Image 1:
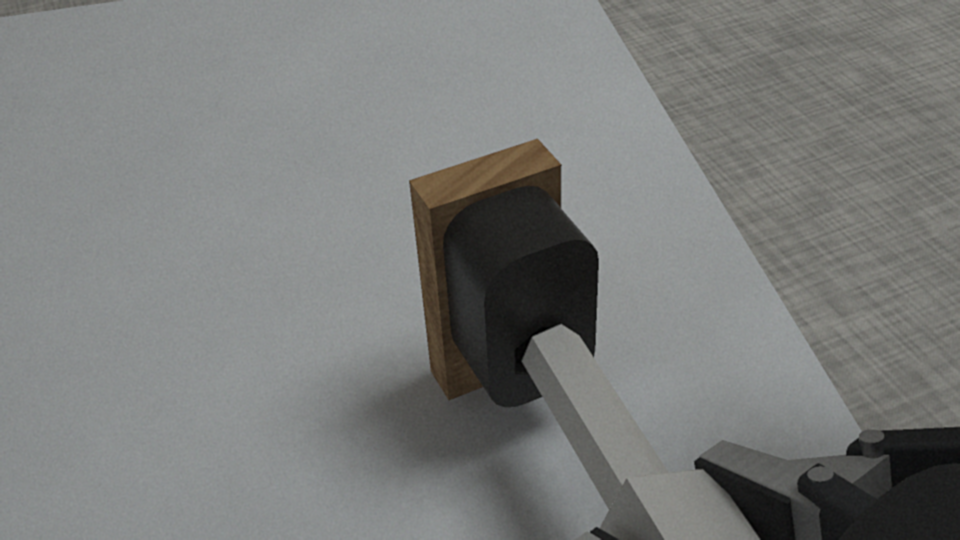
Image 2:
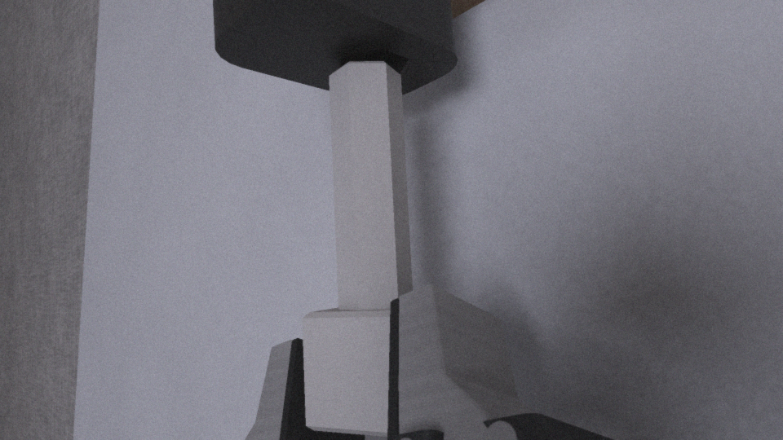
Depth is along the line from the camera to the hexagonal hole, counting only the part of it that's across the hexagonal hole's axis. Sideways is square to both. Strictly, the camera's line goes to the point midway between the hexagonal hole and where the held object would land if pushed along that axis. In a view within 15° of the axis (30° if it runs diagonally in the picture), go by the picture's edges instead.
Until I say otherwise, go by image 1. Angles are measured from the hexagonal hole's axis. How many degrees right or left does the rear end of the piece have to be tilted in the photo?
4° right.
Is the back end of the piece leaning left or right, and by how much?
Left, 4°
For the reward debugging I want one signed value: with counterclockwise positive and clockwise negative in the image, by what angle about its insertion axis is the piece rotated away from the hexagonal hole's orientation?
-21°
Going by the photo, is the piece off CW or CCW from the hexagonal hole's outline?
It's off 21° CW.
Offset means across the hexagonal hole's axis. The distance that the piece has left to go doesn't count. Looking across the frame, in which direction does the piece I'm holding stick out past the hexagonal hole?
To the right.
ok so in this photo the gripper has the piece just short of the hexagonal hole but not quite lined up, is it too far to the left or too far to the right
too far to the right
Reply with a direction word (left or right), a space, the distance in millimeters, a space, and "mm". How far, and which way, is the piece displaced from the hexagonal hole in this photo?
right 2.0 mm
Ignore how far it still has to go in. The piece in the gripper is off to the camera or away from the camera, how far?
To the camera, 2.6 mm.
